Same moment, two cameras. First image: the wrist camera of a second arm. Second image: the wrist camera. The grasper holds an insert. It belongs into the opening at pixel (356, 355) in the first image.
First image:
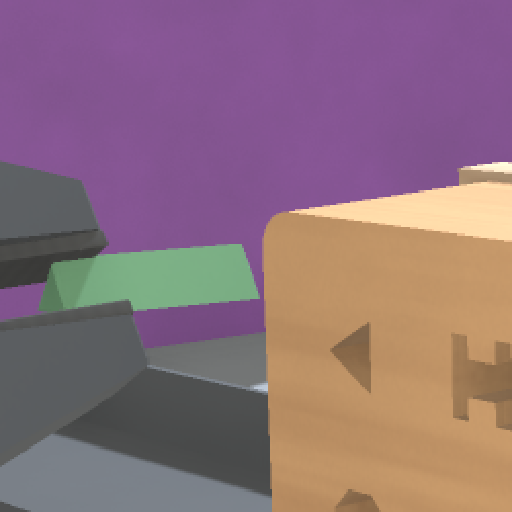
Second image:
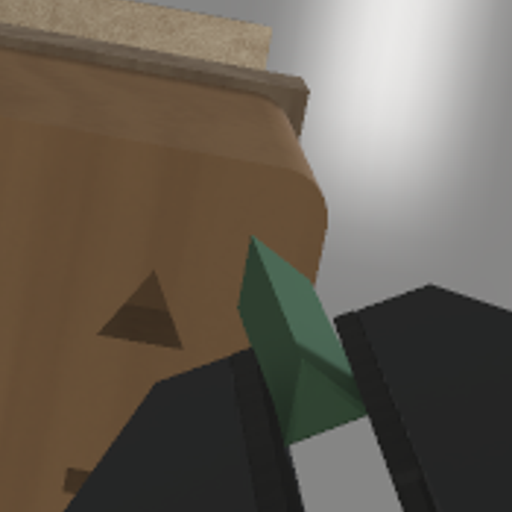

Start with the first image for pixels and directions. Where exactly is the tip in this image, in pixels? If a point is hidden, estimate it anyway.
(243, 278)
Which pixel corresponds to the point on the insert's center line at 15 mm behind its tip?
(147, 286)
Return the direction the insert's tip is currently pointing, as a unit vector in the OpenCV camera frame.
[0.83, -0.13, 0.55]
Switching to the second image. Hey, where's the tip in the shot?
(265, 272)
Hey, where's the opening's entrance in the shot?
(144, 318)
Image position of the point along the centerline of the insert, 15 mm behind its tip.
(291, 334)
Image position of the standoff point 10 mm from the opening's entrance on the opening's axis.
(146, 355)
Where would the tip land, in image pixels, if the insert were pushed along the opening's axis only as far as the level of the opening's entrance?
(256, 241)
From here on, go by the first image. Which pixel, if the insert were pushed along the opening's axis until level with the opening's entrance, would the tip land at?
(302, 268)
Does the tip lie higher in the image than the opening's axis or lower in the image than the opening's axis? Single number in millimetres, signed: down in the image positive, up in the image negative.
-12
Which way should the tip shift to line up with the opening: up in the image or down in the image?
down
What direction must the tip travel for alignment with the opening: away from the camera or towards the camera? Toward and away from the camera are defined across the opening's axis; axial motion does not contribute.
towards
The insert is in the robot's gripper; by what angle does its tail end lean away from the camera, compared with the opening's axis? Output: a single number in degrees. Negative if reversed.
-2
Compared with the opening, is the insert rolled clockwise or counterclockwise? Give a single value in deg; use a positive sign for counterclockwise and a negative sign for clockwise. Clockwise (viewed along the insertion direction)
31
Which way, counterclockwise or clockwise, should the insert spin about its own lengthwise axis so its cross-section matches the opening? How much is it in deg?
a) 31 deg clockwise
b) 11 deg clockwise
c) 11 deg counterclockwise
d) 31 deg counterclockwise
a
